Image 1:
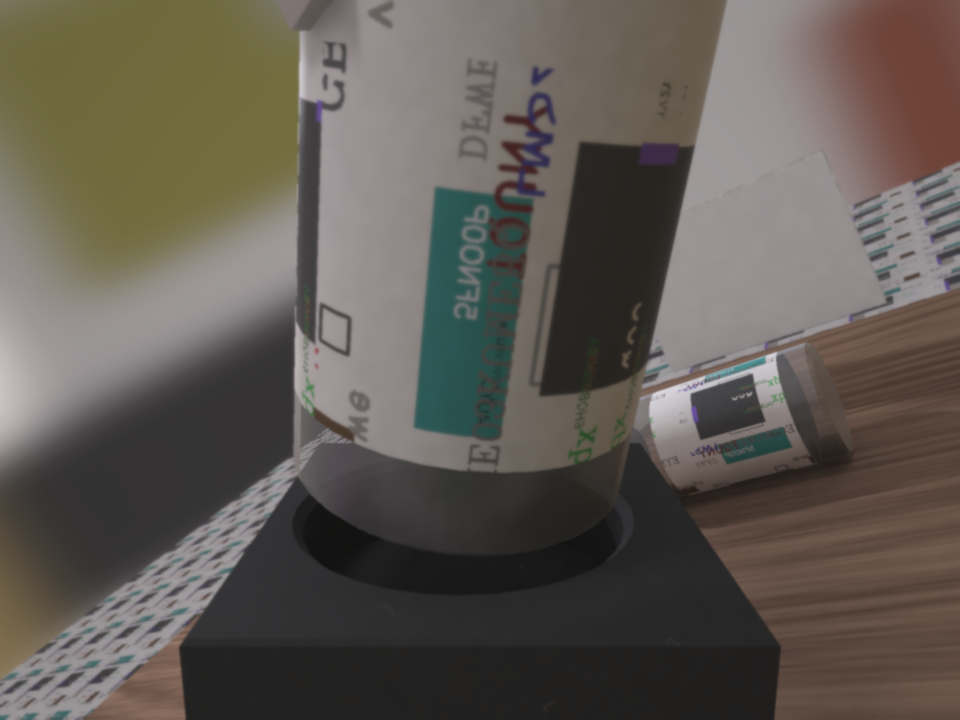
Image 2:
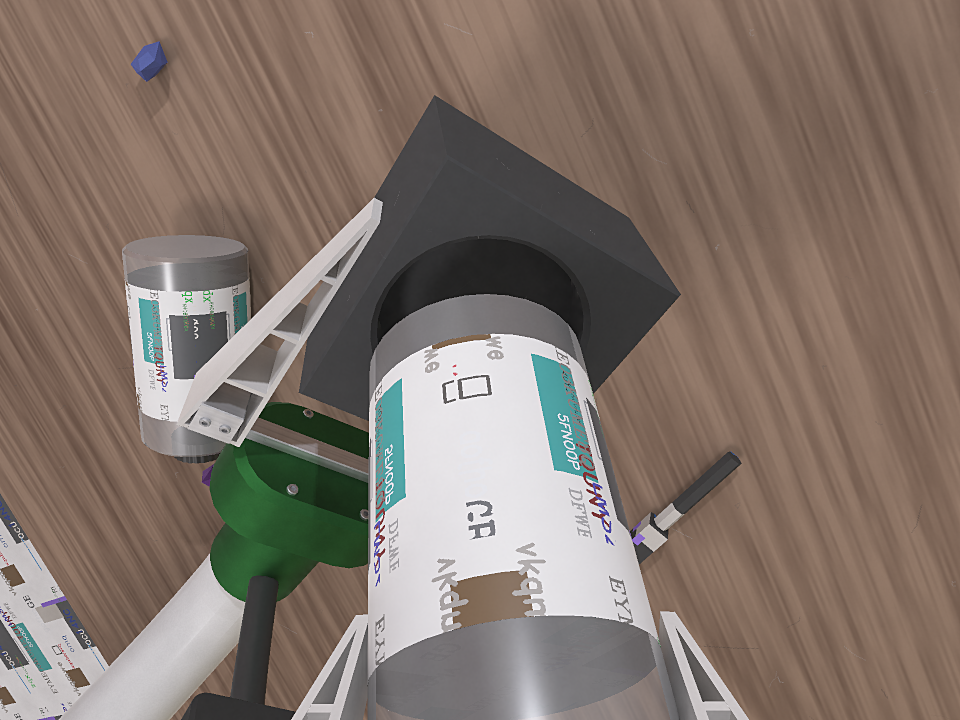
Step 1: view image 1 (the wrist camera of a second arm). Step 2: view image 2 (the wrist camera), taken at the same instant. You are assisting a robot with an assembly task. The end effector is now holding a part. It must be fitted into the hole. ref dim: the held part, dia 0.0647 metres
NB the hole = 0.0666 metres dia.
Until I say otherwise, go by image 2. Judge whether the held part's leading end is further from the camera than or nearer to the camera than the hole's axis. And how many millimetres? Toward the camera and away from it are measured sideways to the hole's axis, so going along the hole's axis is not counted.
Further, 2.7 mm
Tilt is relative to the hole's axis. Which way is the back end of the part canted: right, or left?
It's canted left.
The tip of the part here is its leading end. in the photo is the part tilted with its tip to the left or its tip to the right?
right
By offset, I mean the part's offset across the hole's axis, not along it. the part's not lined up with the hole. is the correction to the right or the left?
to the right
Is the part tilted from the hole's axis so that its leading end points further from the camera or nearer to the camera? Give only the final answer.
Nearer
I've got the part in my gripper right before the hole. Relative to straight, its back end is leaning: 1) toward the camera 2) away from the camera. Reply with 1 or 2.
2
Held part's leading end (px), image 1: (458, 460)
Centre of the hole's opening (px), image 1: (463, 507)
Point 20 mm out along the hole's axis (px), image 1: (463, 416)
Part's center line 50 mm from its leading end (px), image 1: (487, 213)
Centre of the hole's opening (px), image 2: (482, 336)
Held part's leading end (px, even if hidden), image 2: (475, 368)
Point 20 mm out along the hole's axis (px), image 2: (489, 373)
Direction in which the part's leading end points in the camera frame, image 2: [-0.10, -0.74, 0.67]
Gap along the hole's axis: 12.2 mm
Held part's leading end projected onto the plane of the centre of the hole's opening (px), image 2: (472, 345)
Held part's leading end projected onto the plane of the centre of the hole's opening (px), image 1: (458, 516)
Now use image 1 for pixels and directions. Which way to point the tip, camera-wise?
Toward the camera.
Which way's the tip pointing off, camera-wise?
Away from the camera.
